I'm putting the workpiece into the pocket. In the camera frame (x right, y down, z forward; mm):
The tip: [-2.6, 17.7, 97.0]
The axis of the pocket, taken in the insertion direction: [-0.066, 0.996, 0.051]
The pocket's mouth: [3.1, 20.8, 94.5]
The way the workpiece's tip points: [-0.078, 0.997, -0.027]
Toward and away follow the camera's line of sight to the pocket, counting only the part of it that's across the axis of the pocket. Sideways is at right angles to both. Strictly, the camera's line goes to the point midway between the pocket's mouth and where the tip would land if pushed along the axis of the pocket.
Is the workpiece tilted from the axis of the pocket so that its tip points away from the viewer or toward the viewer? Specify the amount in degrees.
toward, 4°
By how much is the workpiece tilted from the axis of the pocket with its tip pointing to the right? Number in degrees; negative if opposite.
-1
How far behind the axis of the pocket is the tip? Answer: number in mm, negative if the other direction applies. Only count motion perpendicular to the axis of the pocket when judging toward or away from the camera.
2.5
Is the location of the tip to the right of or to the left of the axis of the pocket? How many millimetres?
left, 5.9 mm
